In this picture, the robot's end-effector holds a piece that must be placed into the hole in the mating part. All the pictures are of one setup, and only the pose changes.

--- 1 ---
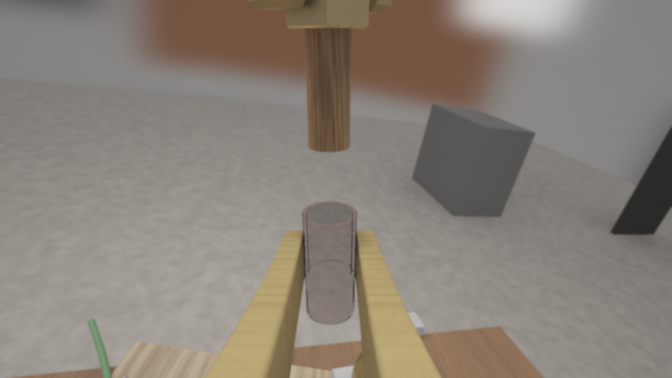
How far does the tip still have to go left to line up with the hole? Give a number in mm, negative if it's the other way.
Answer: 0

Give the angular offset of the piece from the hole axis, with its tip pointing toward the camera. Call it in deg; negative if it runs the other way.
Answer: 0

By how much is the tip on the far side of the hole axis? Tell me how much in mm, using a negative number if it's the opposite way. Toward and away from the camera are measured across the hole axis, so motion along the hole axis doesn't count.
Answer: 0

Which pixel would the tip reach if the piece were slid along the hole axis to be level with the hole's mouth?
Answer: (329, 212)

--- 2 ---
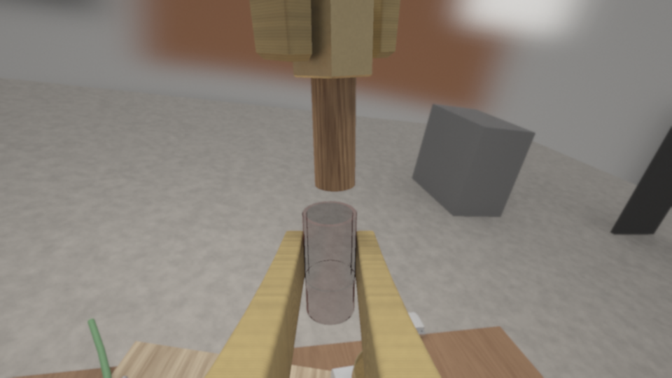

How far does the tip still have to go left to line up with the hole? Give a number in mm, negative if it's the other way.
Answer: 2

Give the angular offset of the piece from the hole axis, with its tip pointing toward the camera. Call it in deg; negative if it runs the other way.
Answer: 1

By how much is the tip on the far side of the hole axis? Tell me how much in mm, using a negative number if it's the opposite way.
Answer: -2

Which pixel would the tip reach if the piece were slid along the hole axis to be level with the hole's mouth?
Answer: (335, 215)

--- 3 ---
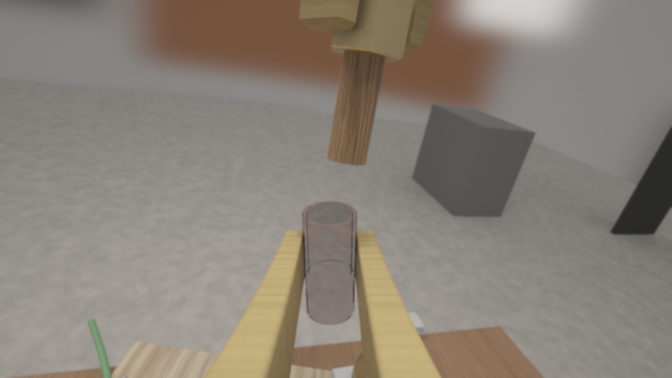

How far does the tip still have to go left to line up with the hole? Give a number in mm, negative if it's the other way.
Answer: 5

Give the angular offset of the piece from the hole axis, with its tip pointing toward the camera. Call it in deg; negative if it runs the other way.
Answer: 8

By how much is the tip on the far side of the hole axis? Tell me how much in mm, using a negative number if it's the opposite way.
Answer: 4

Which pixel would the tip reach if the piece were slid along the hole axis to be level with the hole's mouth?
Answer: (345, 206)

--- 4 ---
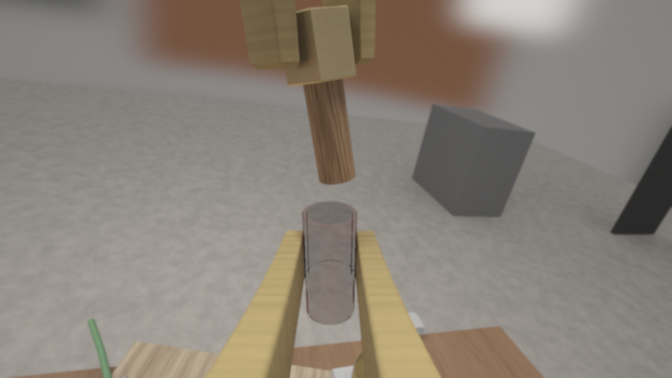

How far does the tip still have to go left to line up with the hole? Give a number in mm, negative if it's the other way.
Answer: 3

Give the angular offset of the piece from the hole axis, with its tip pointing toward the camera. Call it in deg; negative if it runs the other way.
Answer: 3

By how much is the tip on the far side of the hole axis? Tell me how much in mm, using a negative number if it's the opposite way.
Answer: 8

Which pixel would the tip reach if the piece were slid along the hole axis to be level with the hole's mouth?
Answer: (337, 201)

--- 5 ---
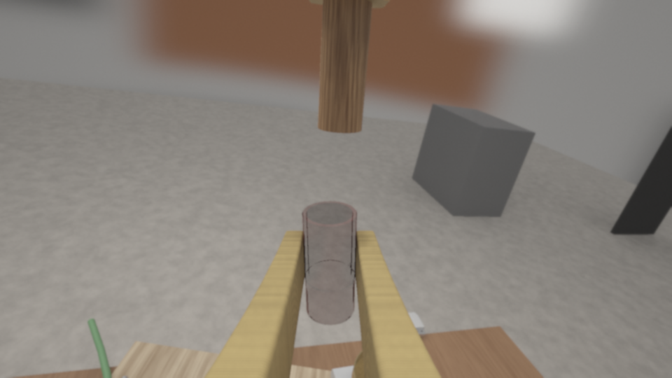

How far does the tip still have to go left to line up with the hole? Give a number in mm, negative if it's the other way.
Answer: 3

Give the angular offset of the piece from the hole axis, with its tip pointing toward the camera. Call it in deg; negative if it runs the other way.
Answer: 3

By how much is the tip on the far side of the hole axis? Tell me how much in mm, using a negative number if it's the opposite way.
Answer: -4

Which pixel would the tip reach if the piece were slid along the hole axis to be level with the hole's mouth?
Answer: (339, 218)
